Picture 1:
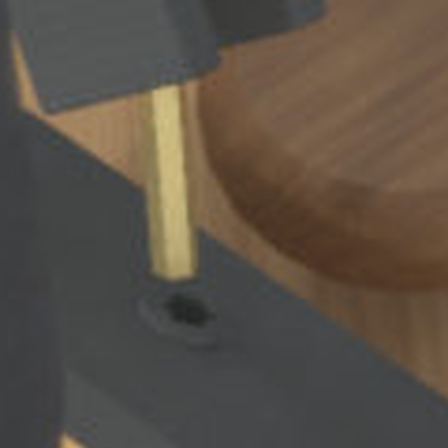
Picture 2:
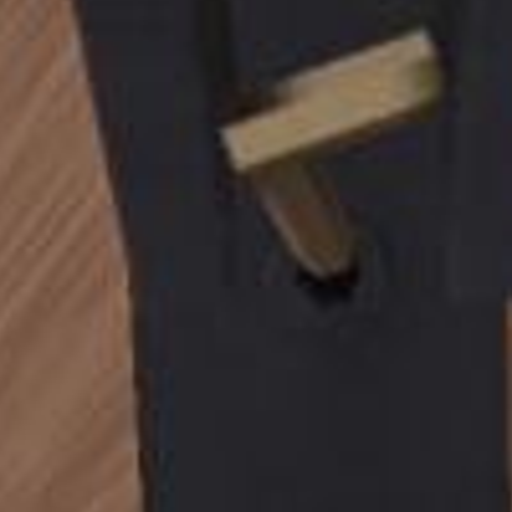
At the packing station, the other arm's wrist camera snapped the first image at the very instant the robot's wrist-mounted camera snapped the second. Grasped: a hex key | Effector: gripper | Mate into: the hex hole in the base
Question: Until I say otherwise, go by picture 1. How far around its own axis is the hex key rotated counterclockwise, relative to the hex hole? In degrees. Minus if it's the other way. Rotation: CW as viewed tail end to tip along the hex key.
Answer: +18

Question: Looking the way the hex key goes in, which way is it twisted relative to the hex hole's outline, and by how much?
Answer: Counterclockwise, 18°

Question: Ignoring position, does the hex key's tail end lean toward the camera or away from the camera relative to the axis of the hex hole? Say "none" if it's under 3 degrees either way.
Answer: Away

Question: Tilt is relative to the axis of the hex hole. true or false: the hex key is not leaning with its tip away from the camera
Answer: true

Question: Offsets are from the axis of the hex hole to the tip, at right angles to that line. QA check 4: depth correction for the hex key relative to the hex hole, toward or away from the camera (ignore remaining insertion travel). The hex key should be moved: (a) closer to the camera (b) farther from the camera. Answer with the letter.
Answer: a

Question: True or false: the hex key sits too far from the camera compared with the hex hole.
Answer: True

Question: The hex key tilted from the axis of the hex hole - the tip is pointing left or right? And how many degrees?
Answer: Right, 20 degrees

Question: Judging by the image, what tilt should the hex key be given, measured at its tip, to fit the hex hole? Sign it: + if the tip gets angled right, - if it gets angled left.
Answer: -20°
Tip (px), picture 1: [176, 270]
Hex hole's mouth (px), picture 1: [188, 309]
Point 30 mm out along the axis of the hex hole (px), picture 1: [265, 76]
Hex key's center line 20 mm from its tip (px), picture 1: [162, 95]
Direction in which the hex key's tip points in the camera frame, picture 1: [0.03, 0.81, 0.58]
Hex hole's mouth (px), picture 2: [330, 277]
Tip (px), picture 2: [325, 248]
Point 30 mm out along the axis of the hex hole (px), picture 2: [313, 340]
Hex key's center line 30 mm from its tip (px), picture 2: [269, 132]
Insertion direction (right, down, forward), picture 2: [0.01, -0.07, 1.00]
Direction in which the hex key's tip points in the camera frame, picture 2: [0.09, 0.27, 0.96]
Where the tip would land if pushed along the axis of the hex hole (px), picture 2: [327, 243]
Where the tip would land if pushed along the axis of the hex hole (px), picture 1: [168, 295]
